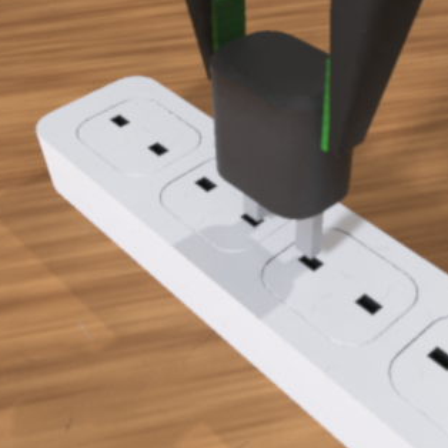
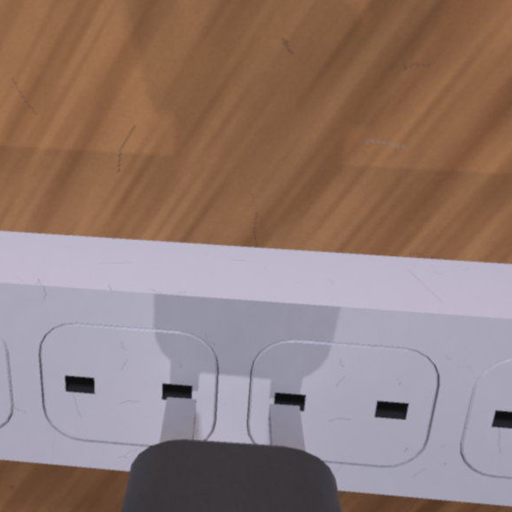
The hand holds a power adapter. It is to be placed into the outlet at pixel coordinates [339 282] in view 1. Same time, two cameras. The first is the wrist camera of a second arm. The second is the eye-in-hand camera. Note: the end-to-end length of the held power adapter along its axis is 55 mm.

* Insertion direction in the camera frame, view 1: [0.00, 0.68, 0.73]
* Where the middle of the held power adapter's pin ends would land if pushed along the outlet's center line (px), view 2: (232, 397)
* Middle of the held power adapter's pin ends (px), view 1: (280, 232)
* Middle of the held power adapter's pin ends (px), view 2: (232, 406)
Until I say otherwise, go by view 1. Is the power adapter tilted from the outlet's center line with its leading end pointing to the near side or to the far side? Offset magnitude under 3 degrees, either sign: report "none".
Near side
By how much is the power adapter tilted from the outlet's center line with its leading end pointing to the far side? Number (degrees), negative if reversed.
-4
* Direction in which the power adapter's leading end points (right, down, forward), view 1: [-0.03, 0.73, 0.68]
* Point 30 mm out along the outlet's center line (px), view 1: (344, 203)
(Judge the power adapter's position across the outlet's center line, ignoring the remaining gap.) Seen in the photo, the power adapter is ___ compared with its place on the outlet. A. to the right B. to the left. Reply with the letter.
B
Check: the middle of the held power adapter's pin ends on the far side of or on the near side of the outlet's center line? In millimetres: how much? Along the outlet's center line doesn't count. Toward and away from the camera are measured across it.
Far side, 16.4 mm
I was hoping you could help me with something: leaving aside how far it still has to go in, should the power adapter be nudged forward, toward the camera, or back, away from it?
forward
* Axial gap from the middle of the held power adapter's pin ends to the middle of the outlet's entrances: 2.8 mm
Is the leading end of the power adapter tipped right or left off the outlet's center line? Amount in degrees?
Left, 2 degrees
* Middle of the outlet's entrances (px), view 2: (128, 388)
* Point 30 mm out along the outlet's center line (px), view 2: (89, 510)
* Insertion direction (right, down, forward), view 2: [0.07, -0.31, 0.95]
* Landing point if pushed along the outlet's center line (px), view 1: (281, 239)
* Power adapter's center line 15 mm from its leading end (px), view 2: (231, 468)
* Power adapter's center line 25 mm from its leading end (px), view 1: (282, 162)
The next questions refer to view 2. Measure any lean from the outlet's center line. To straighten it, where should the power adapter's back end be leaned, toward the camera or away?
It should be leaned toward the camera.
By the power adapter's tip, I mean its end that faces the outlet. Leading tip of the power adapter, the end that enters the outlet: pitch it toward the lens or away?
Away
